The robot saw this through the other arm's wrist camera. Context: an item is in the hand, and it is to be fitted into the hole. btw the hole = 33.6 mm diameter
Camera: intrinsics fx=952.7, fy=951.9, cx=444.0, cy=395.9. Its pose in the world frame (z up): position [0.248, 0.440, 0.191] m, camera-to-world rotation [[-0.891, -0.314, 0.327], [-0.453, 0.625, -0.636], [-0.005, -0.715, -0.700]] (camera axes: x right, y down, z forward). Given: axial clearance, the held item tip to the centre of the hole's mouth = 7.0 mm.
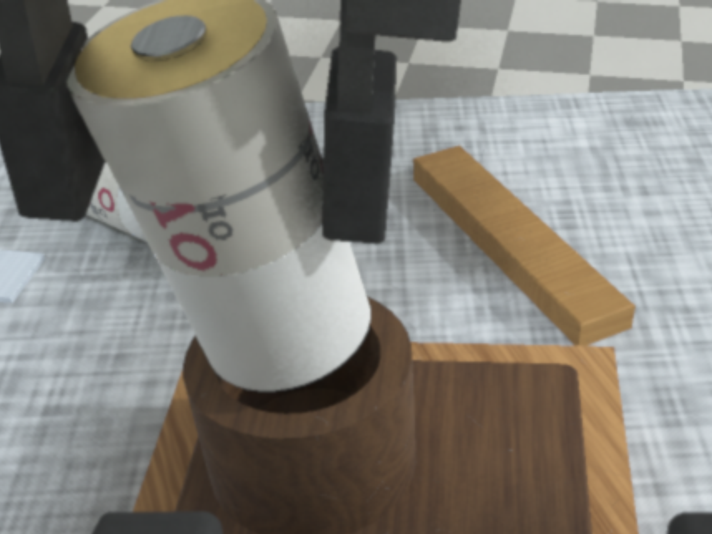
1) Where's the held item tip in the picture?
(288, 328)
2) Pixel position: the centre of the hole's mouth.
(298, 355)
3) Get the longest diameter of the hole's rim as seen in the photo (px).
167
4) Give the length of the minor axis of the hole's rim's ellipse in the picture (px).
109
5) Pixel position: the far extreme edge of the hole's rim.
(290, 304)
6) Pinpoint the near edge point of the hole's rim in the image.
(307, 412)
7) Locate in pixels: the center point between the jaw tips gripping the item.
(213, 194)
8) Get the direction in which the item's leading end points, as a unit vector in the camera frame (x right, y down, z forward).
[0.17, 0.65, 0.74]
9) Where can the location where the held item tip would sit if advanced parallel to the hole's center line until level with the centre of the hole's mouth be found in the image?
(292, 355)
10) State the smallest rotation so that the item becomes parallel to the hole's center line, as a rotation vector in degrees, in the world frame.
[8, -7, 0]
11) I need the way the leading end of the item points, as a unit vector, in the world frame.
[-0.12, -0.14, -0.98]
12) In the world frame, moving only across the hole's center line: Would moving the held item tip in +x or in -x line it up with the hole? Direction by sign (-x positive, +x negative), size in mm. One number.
1.0
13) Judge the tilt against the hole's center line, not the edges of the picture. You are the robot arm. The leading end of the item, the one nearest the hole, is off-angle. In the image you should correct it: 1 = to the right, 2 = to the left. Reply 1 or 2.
2
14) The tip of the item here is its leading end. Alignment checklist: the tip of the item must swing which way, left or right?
left
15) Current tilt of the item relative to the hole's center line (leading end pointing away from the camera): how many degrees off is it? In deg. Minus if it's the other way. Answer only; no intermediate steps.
2
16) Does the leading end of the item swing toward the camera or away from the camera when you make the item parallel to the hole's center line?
toward
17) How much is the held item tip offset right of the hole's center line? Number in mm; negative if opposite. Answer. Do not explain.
-1.1
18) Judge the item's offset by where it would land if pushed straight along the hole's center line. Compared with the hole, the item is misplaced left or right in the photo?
Left
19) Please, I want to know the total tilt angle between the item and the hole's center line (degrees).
10
